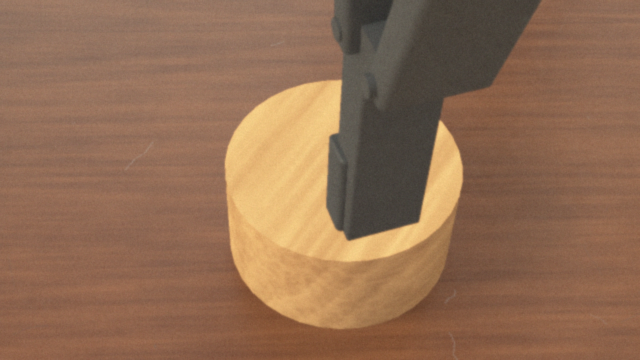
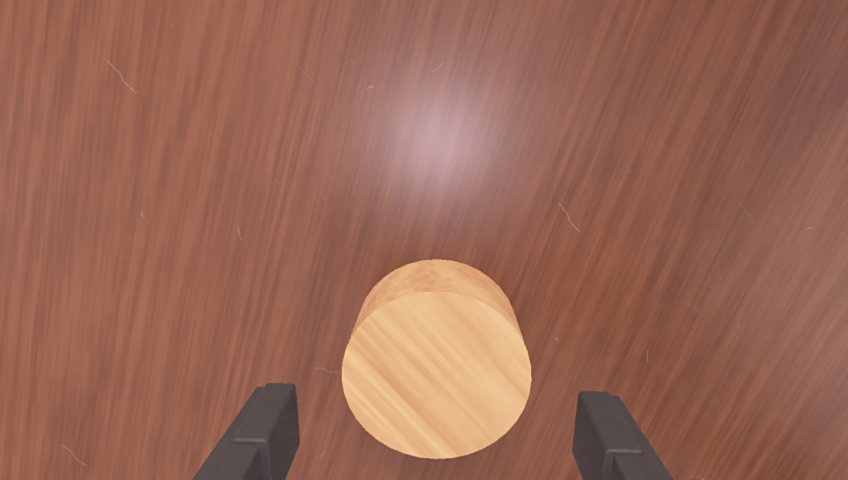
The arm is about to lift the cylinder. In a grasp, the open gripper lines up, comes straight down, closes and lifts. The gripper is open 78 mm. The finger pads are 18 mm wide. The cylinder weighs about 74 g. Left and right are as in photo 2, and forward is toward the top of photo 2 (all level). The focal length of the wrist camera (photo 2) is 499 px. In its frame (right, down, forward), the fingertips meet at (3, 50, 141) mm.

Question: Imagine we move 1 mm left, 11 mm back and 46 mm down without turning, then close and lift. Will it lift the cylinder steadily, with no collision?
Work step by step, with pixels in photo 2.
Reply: Open fingertips: (331, 364) and (538, 369)
Their height above the table: 24 mm
Way in: clear.
The fingers overlap it by 10 mm from their tips.
Width at the pads: 67 mm
Once gripped, the pads press on it head-on.
Weight: about 74 g
Center of mass: (436, 355), 1 mm horizontally from the middle of where it's gripped
The pads can hold that.
Answer: Yes.

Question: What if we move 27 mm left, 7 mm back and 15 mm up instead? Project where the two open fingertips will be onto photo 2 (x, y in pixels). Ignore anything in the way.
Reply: (180, 469) and (479, 479)

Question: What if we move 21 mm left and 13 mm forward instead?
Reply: (220, 372) and (501, 379)

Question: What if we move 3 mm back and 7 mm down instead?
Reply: (305, 407) and (567, 414)

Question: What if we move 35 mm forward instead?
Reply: (289, 300) and (585, 306)
